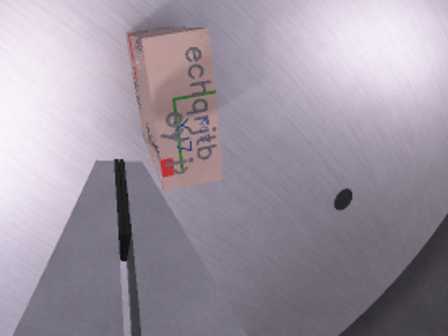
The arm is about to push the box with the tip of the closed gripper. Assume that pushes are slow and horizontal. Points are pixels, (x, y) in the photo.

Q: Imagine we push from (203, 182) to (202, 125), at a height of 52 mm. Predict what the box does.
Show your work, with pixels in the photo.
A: In the photo, it goes mostly up.
The center of mass is at (168, 95). Projected to the push's height, it's at (172, 99).
The push's line passes right of the center of mass.
Pushing up, right of the center of mass, turns it counterclockwise.
Answer: It slides, and turns counterclockwise by about 10° (seen from above).
